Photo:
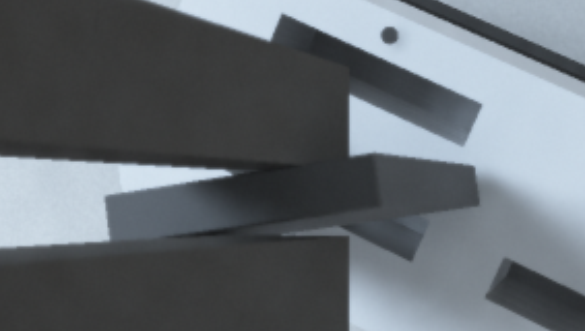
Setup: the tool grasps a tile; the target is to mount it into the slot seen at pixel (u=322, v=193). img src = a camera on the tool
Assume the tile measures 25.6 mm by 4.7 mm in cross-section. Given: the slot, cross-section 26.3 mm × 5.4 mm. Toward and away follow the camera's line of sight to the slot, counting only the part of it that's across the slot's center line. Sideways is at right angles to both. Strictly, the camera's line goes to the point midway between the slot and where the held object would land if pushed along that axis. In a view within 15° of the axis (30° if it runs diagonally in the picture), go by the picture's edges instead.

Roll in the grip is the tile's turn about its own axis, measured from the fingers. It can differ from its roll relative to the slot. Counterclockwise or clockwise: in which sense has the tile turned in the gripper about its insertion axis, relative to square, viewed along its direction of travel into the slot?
Counterclockwise
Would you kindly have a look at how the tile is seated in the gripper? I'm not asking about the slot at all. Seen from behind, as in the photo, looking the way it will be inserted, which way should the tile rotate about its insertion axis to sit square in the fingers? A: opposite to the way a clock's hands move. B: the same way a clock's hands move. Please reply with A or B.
B
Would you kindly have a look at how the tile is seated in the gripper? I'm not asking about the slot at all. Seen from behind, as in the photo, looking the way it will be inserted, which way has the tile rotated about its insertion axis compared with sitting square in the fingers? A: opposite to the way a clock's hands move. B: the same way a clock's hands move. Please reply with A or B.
A
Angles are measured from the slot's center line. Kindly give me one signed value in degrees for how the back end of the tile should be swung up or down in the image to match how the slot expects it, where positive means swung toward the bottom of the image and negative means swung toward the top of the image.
+6°
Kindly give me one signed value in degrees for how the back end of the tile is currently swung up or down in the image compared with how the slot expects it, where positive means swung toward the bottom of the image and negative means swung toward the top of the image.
-6°
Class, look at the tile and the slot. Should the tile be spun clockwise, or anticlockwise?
clockwise
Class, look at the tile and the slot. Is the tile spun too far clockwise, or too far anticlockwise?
anticlockwise
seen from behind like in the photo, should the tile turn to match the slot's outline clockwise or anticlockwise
clockwise
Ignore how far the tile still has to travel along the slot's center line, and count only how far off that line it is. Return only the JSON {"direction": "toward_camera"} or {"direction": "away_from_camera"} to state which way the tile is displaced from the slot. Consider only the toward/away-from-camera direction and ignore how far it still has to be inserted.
{"direction": "toward_camera"}
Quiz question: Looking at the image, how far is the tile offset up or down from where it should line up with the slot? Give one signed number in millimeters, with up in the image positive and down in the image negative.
-2.9 mm
